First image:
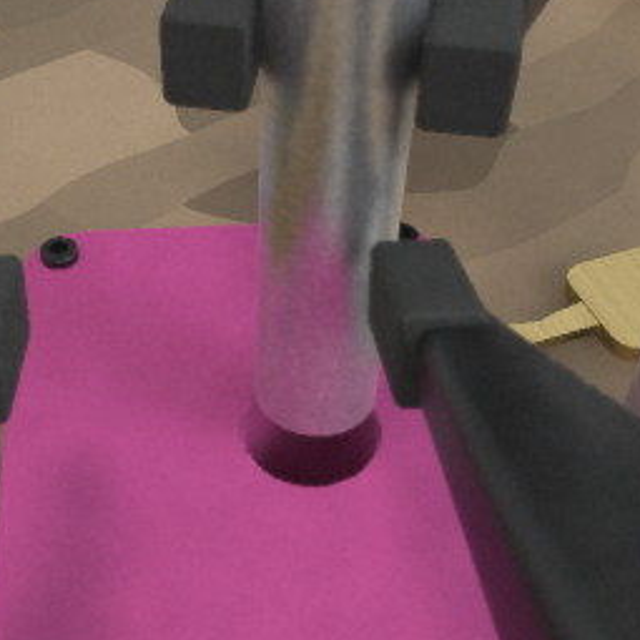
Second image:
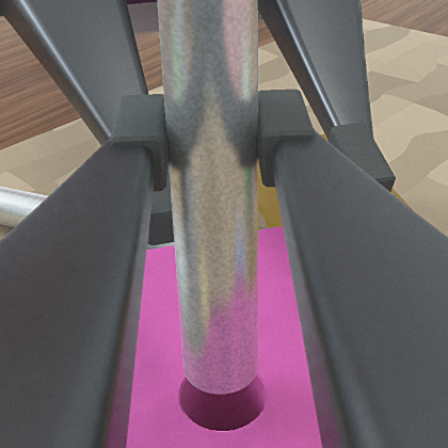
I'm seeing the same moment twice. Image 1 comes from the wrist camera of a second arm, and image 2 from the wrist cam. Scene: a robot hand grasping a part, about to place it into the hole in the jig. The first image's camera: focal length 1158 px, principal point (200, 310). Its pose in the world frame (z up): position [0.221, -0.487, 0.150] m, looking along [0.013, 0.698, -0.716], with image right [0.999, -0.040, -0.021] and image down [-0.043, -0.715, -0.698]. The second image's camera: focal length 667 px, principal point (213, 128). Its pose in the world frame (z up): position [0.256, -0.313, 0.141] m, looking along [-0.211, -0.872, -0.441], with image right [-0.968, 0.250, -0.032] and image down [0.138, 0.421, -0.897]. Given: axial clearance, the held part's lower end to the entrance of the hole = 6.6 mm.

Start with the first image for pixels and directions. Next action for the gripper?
It's lined up and straight, so guide it straight in.
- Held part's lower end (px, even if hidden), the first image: (314, 393)
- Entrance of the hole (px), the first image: (309, 429)
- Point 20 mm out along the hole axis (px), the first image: (318, 312)
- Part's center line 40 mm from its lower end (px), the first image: (337, 106)
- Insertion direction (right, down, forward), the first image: [0.02, 0.70, 0.72]
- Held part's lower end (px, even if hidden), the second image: (220, 367)
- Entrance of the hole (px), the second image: (223, 393)
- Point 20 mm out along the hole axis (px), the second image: (220, 311)
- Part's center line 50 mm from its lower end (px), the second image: (212, 125)
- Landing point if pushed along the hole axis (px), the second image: (221, 393)
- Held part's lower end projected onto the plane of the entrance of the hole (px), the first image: (312, 429)
